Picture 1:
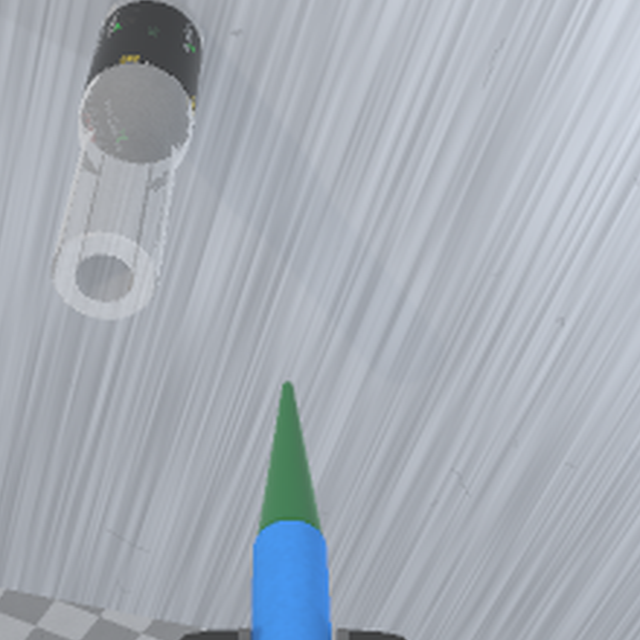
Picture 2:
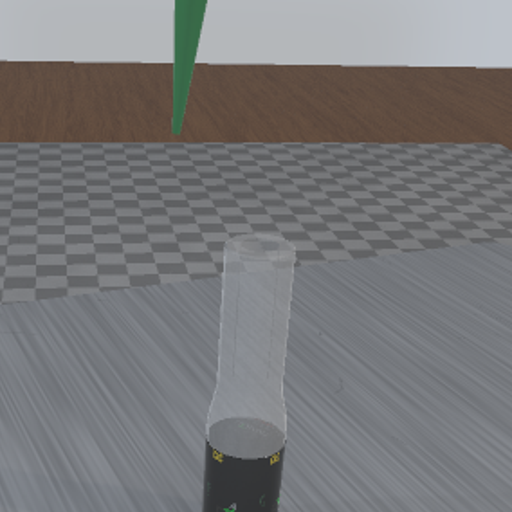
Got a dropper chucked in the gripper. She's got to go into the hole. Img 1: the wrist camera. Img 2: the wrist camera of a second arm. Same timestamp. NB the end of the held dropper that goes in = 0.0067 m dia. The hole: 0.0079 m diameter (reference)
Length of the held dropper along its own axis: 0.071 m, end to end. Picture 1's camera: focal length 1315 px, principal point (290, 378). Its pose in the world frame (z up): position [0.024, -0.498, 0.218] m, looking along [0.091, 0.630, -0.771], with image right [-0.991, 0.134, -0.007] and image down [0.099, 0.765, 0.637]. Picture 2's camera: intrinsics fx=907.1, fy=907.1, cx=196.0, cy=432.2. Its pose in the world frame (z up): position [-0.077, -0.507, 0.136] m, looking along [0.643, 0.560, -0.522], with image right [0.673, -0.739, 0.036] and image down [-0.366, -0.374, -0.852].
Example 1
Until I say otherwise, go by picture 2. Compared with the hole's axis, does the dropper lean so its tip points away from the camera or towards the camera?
away
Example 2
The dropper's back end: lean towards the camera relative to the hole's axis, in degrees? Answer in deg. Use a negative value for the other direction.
7
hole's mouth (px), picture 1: (104, 278)
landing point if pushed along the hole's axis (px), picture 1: (289, 261)
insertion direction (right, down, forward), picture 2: [-0.04, 0.85, 0.52]
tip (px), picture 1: (287, 386)
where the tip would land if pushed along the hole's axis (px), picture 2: (172, 275)
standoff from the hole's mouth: 25.8 mm
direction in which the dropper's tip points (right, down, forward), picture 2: [-0.12, 0.77, 0.62]
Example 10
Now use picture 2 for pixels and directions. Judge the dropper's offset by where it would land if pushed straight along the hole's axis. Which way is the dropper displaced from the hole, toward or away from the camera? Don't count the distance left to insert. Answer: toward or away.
toward
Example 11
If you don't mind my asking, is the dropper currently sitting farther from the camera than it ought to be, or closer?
closer
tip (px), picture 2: (176, 132)
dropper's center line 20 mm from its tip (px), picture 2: (190, 7)
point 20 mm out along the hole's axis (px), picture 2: (267, 144)
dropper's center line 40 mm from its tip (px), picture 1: (290, 611)
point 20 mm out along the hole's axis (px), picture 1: (85, 372)
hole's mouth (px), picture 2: (260, 245)
